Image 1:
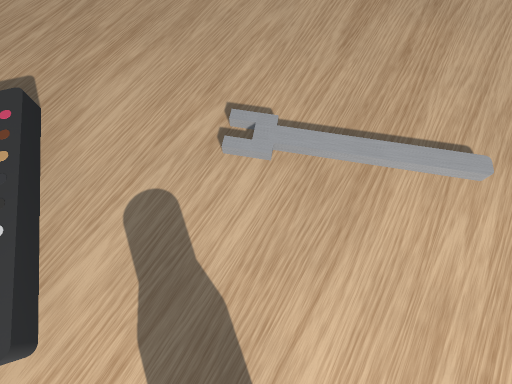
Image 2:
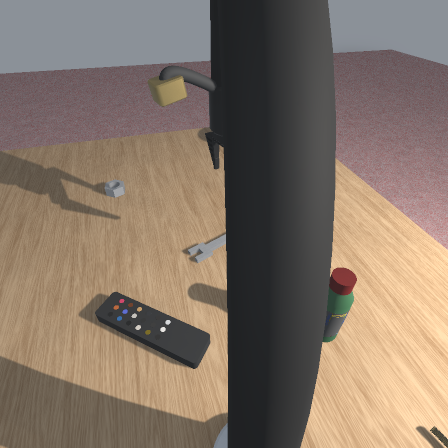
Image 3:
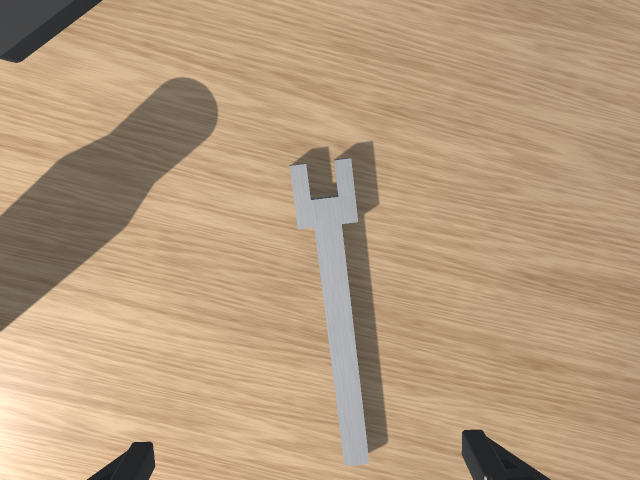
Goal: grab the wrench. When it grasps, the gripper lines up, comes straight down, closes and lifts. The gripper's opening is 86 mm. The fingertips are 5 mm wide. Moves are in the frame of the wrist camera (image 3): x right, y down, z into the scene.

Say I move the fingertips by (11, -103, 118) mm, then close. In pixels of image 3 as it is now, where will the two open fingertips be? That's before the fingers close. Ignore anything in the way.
(249, 154) and (419, 148)

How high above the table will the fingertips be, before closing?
3 mm

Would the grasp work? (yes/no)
no
